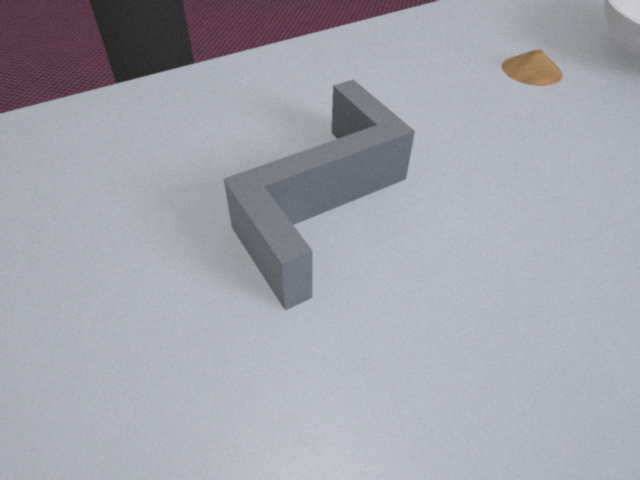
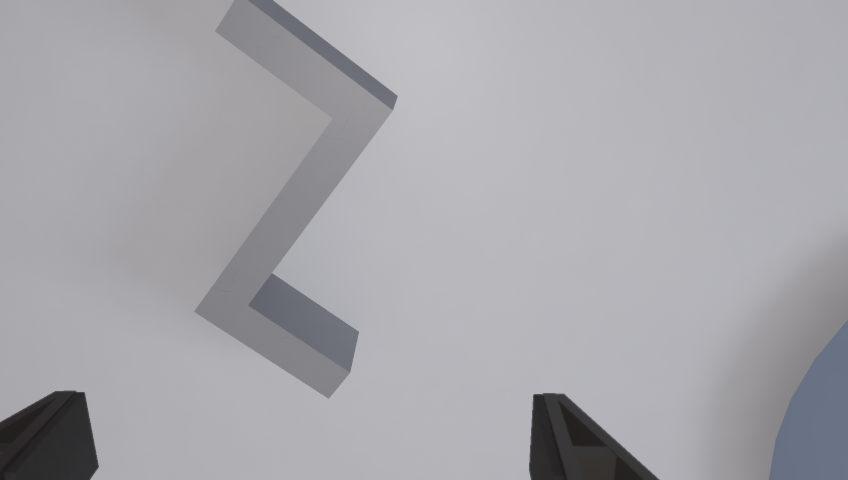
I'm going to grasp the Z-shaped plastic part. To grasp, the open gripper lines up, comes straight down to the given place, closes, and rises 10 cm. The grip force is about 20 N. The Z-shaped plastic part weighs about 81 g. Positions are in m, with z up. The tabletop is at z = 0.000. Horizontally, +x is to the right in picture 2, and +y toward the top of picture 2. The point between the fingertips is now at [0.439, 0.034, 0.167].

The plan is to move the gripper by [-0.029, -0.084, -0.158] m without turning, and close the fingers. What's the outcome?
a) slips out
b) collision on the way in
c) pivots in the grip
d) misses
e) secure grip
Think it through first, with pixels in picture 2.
Open fingertips: [229, 375] and [399, 376]
Their height above the table: 0.009 m
Way in: clear.
The fingers overlap it by 0.024 m from their tips.
They meet a corner or a slope.
That's too steep for friction to hold.
Answer: a
